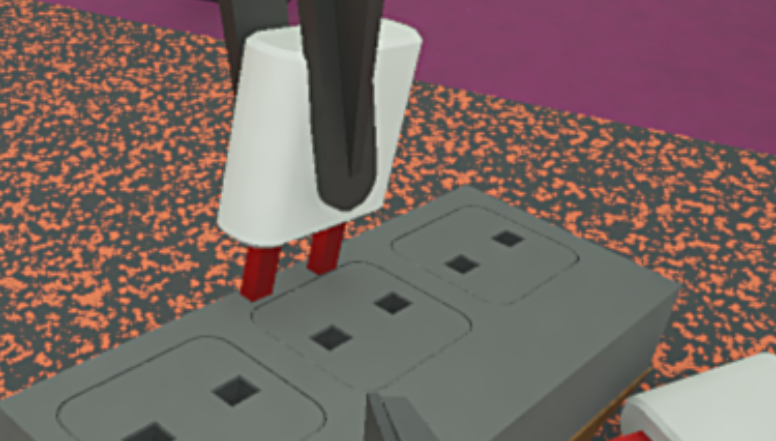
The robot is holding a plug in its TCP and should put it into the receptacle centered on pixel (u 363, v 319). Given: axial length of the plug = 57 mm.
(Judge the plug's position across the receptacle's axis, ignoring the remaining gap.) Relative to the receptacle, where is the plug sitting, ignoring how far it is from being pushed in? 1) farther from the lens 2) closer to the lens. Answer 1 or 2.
1
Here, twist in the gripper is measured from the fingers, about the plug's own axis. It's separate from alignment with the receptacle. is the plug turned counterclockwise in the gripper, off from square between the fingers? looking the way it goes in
yes
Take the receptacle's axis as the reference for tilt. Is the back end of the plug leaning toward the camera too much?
No
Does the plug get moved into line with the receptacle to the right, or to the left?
right
